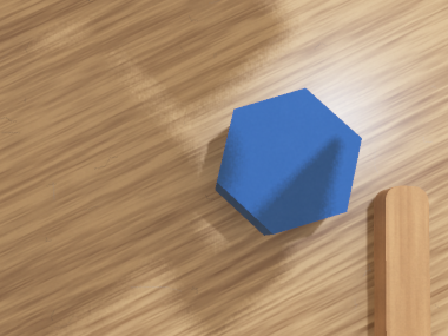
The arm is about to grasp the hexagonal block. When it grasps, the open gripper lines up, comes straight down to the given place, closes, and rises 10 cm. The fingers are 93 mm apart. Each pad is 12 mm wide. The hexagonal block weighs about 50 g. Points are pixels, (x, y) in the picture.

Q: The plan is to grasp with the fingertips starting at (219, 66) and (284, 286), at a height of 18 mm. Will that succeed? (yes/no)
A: yes
